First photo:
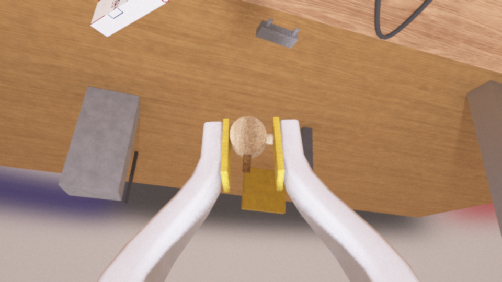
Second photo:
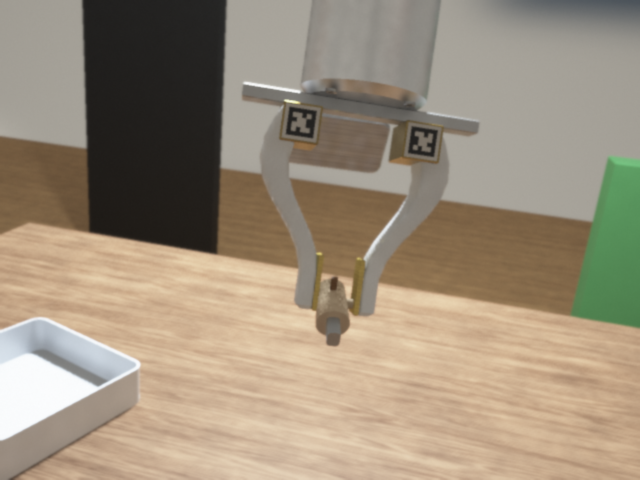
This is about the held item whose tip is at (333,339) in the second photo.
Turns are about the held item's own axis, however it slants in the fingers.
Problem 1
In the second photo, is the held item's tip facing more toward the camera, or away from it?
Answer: toward
